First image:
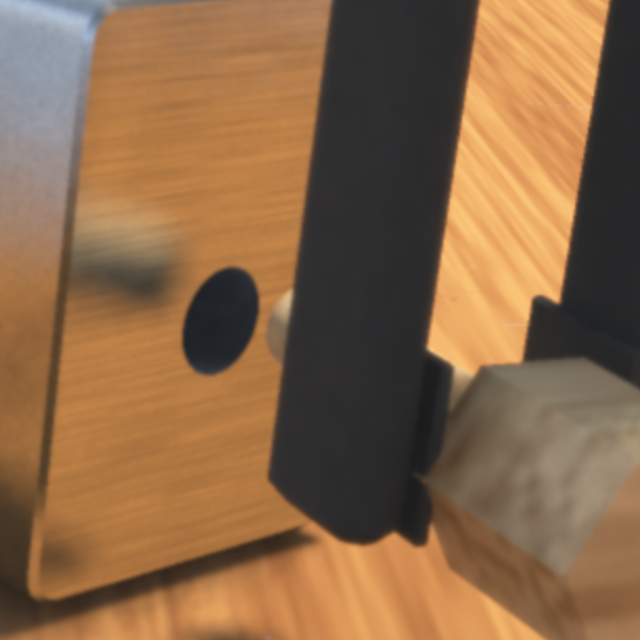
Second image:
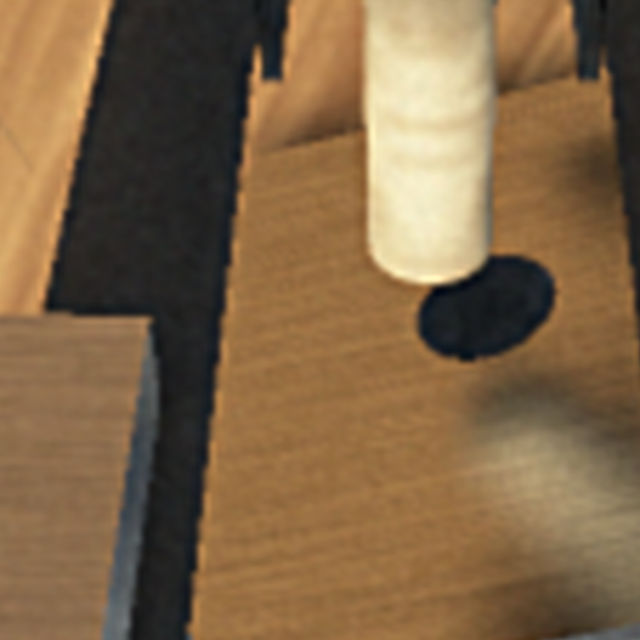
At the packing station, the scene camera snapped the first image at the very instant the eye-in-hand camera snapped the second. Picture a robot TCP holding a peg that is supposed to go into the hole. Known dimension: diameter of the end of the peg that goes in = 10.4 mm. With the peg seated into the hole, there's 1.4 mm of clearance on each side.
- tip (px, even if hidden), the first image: x=300, y=323
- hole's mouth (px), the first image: x=221, y=321
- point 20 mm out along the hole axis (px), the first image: x=352, y=371
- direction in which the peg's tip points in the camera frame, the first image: [-0.46, -0.31, 0.83]
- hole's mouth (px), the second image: x=485, y=306
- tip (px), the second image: x=430, y=251
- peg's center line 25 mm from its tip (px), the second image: x=430, y=14
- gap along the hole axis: 10.3 mm
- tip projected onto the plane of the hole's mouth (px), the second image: x=466, y=331
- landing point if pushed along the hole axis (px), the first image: x=234, y=298
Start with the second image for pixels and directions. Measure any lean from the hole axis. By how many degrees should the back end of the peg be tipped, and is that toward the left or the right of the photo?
18°, toward the left.
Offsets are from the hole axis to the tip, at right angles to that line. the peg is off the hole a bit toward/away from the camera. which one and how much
toward, 2.0 mm
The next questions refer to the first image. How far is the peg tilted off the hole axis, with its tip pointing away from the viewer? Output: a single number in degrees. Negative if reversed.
17
